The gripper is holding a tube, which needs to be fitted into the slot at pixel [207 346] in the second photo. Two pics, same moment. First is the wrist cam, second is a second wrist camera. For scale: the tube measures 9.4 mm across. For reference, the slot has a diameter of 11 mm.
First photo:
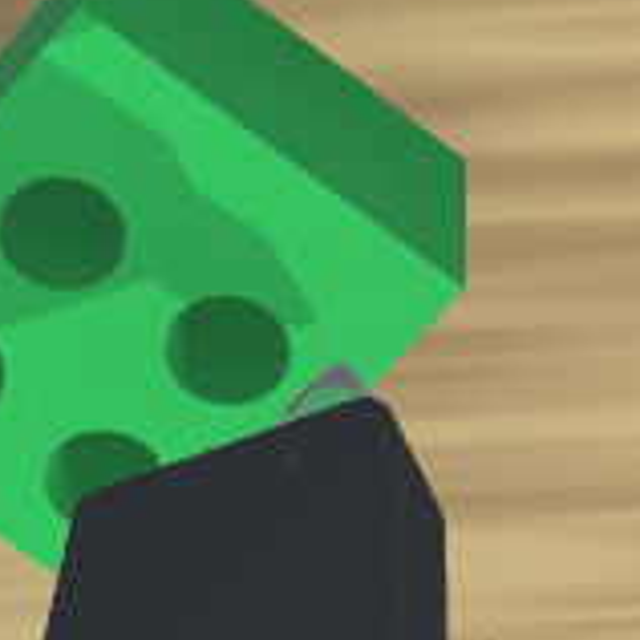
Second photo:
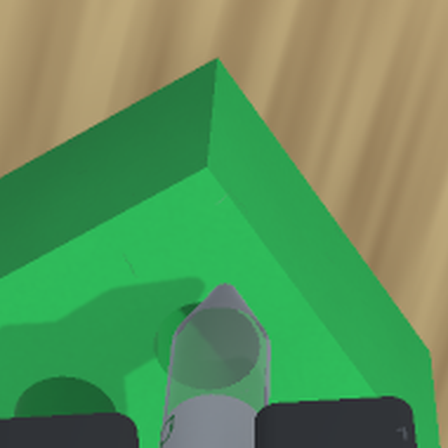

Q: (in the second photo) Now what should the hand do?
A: Move the tube 1.4 mm left and 10.1 mm away from the camera. Then slide it straight in.
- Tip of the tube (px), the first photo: (340, 373)
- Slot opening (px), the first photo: (227, 351)
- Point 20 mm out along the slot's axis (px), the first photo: (197, 502)
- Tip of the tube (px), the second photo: (225, 293)
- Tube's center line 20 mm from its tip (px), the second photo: (214, 433)
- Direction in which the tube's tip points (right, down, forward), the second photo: [0.02, -0.34, 0.94]
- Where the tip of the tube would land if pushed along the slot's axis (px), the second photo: (227, 265)
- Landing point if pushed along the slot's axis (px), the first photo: (344, 342)
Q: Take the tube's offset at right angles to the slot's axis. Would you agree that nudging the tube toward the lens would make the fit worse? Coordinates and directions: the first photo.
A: Yes
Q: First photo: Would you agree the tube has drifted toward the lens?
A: Yes
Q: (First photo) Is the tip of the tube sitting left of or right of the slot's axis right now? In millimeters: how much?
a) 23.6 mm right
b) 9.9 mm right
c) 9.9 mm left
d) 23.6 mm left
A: b
